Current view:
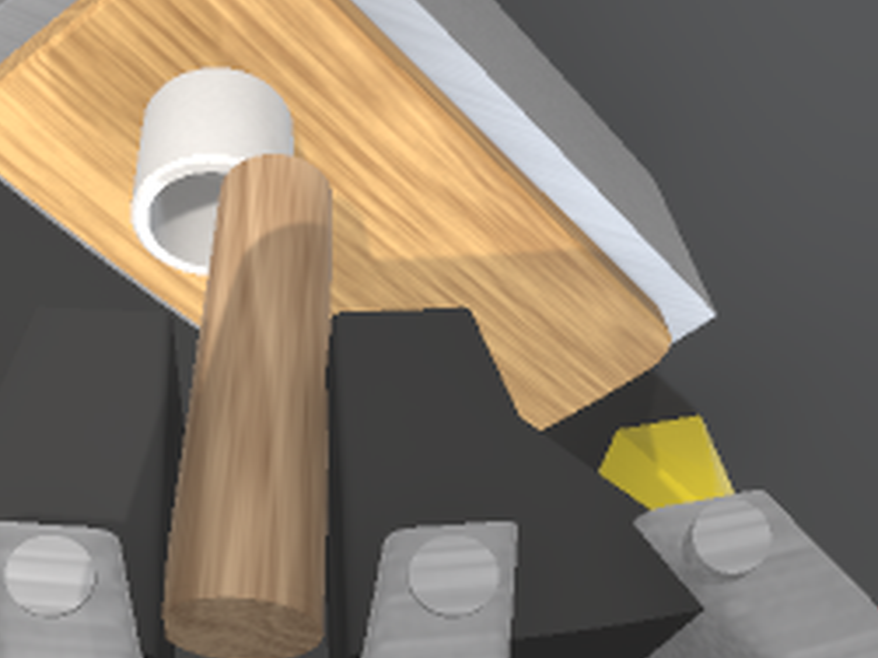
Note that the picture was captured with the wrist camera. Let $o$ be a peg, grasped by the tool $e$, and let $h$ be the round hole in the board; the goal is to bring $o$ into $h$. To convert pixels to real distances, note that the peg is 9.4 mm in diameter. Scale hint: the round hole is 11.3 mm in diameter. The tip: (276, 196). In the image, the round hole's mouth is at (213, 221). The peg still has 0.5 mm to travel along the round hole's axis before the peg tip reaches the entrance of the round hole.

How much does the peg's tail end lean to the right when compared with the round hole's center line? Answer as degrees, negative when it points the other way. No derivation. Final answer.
-4
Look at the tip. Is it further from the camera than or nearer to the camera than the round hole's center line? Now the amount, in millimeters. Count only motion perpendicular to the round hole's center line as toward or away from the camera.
3.3 mm nearer
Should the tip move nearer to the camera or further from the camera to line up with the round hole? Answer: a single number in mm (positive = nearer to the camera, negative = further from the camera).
-3.3
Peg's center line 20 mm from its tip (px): (261, 382)
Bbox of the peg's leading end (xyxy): [220, 154, 332, 236]
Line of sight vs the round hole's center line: 43 degrees
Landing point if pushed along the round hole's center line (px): (275, 193)
